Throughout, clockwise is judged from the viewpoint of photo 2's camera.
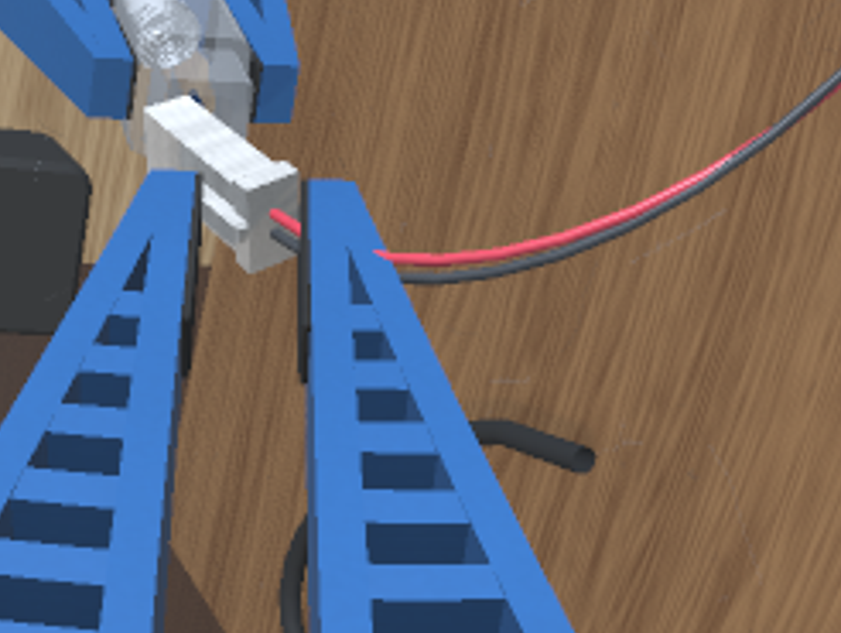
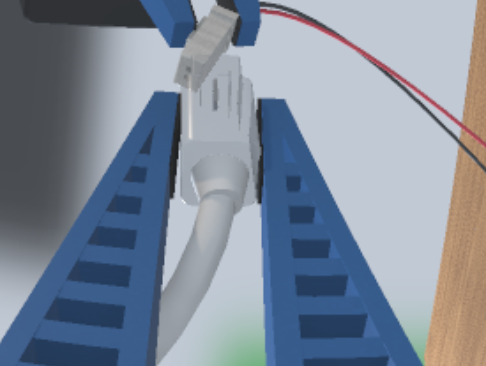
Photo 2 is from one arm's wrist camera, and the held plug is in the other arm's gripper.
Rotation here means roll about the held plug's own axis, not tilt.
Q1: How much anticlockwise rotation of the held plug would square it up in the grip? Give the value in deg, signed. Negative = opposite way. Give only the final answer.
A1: 5.0
